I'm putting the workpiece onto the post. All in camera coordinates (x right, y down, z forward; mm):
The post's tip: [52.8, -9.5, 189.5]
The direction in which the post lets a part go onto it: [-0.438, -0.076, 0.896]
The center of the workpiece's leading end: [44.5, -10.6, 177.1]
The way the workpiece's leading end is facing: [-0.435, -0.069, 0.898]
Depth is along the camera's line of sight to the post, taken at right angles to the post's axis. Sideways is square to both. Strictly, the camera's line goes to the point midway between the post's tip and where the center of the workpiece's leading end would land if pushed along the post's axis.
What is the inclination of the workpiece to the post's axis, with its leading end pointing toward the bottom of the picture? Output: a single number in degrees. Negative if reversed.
0
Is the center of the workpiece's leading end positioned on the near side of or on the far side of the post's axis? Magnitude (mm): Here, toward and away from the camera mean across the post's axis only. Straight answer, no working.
13.0 mm to the near side
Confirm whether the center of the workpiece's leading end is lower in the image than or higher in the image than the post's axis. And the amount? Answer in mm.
1.6 mm higher
